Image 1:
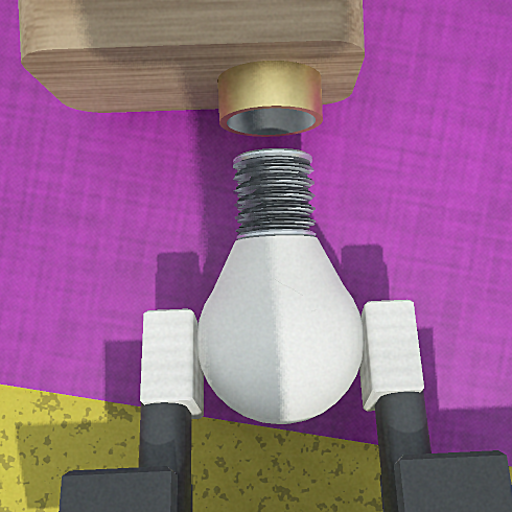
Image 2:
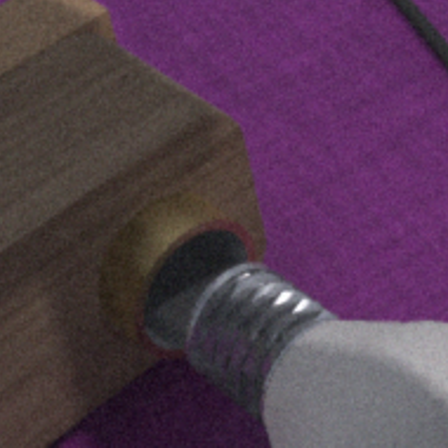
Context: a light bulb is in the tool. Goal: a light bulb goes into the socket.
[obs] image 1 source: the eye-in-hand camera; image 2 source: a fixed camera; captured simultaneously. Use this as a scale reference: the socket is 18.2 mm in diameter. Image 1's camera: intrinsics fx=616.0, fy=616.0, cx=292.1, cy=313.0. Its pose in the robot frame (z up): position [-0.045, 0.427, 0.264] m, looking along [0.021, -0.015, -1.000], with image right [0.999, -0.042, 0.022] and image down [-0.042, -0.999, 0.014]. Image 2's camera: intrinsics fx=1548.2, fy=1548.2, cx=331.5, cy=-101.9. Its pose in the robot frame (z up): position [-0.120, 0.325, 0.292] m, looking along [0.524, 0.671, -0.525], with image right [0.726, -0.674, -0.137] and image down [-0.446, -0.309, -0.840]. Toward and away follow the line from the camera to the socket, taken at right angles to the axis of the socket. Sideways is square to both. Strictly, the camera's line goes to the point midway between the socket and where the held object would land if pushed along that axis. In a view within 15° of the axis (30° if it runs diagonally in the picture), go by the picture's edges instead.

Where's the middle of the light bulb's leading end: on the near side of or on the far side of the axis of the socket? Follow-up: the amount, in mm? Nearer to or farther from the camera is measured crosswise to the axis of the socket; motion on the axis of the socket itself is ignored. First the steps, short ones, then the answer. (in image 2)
Image 2: leading end at (230, 315), socket at (197, 289)
Image 1: leading end at (272, 157), socket at (271, 122)
Let g be the gap along the axis, d the offset away from image 2's camera, and s the offset downward in image 2
s ≈ 0.1 mm
In image 2 it looks 5.7 mm out along the axis: 0.78 g + 0.63 d = 5.7
In image 1 it looks 7.0 mm out along the axis: 0.96 g + 0.26 d + 0.12 s = 7.0
Solving: g = 7.3 mm, d = 0.1 mm
=> 0.1 mm to the far side
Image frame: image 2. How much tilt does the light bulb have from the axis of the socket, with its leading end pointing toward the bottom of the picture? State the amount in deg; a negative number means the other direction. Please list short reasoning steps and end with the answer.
Leading end at (230, 315)
30 mm back along its center line: (384, 435)
If it were straight, that would be at (384, 435)
The difference has a component of 0.1 px toward the top of the picture
At about 8.44 px/mm, that's 0.1 / 8.44 = 0.0 mm
Its rear end leans asin(0.0 / 30) = 0° that way
=> 0
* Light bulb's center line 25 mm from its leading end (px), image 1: (278, 279)
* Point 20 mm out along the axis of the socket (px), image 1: (275, 219)
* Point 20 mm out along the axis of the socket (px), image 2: (292, 363)
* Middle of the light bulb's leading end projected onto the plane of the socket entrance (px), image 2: (197, 290)
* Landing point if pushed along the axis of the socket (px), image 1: (271, 122)
